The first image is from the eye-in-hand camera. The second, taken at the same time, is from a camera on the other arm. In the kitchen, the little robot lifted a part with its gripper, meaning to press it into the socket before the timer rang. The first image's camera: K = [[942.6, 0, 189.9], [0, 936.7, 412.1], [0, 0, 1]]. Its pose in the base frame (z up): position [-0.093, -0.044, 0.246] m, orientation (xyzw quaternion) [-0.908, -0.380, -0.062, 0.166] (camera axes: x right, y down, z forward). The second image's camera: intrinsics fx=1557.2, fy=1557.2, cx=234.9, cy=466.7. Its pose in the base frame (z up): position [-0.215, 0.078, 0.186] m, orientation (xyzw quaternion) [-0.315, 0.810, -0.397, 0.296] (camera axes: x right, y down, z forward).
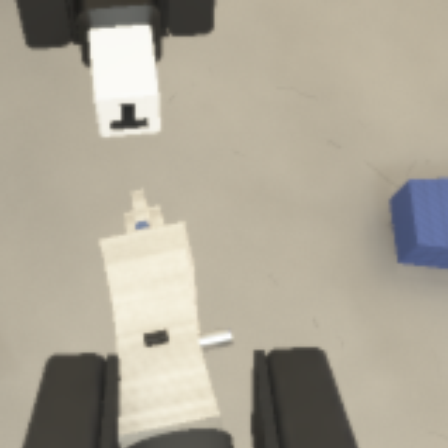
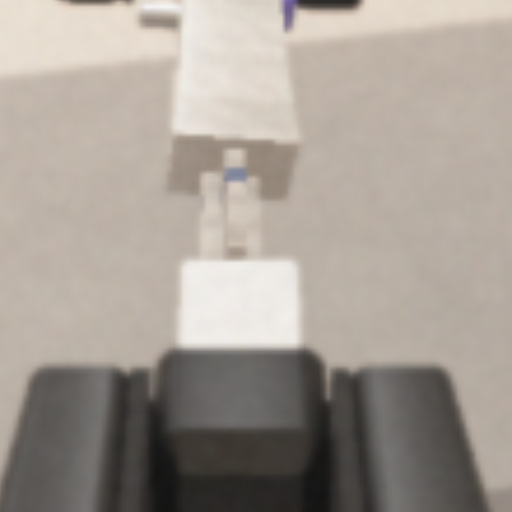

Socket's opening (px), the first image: (128, 116)
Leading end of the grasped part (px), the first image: (140, 204)
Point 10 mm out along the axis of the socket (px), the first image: (134, 179)
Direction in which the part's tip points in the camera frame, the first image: [-0.12, -0.74, 0.66]
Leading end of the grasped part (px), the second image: (234, 265)
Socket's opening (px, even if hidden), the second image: (239, 306)
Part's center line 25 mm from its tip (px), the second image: (228, 43)
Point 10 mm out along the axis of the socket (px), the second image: (239, 236)
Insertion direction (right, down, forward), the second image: [0.00, 0.63, -0.77]
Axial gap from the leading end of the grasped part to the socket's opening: 11.5 mm
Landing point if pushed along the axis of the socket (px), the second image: (233, 346)
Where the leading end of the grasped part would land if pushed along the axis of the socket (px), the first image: (133, 133)
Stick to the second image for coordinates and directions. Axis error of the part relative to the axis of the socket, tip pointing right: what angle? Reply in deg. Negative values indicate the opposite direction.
1
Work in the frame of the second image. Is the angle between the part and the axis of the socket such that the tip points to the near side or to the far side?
Far side
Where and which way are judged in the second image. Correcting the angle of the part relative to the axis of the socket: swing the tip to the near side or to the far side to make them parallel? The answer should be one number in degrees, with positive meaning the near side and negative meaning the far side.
20
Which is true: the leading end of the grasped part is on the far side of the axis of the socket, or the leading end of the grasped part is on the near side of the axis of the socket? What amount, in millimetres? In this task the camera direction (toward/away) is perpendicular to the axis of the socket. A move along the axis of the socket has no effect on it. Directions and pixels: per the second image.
Far side, 3.6 mm
